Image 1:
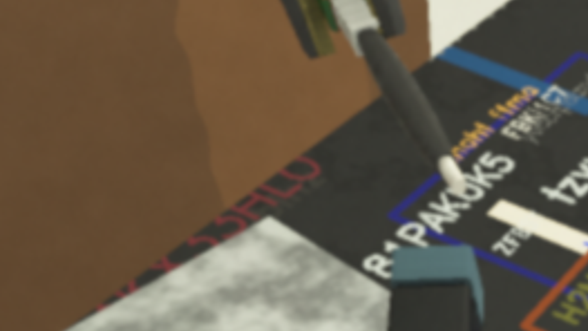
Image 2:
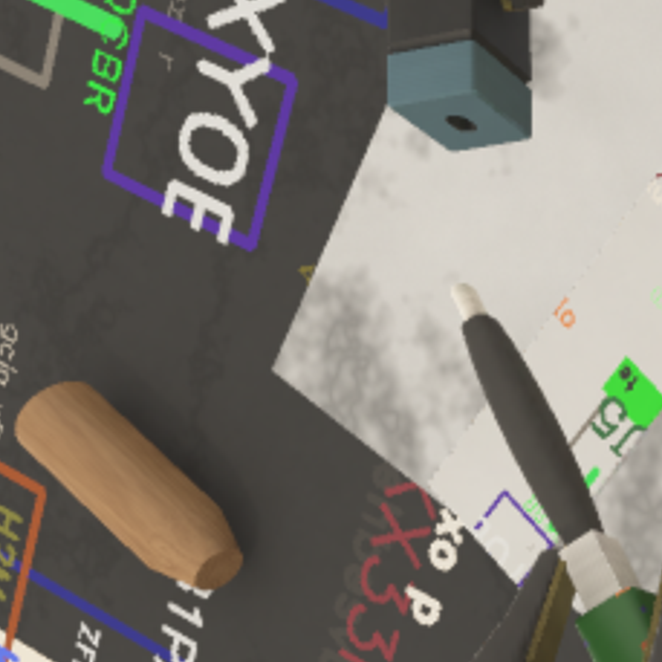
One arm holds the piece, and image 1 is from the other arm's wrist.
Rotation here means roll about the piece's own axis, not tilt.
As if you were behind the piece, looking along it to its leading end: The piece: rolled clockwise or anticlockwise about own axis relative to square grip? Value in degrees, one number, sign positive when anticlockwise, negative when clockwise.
21

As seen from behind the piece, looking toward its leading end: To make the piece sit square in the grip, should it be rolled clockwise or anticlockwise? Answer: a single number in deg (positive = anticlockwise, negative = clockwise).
-21

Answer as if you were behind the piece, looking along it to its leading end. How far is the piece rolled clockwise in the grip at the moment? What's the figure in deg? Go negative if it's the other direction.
-21
